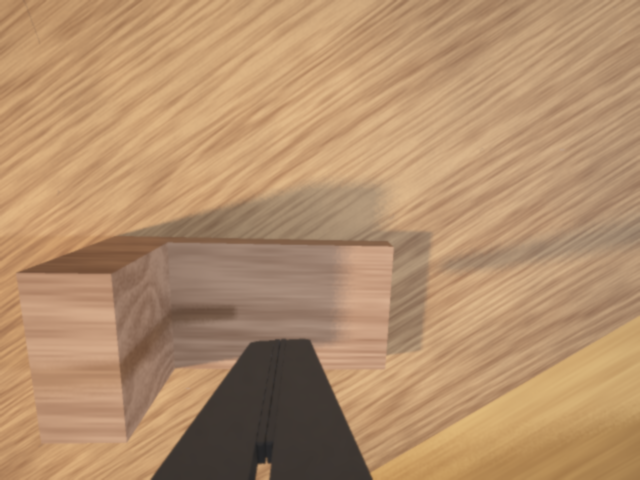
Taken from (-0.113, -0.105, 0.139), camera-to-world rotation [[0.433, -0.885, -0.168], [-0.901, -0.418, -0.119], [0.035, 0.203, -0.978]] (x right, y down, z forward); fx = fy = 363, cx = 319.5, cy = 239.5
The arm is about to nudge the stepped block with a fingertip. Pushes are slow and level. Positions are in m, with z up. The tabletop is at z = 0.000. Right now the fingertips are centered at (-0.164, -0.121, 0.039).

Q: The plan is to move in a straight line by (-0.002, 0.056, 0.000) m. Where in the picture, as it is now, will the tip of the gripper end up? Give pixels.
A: (98, 274)

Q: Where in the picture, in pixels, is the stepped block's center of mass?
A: (195, 314)

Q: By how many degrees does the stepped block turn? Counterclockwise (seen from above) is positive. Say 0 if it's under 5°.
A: 10

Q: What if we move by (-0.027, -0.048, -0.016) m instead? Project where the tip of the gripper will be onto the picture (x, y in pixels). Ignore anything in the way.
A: (373, 437)

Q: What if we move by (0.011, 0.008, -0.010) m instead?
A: (274, 293)

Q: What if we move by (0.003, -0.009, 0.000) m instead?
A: (312, 347)

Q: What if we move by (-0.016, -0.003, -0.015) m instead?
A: (274, 365)

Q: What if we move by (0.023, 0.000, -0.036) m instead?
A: (312, 249)

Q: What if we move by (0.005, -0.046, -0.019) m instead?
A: (406, 356)
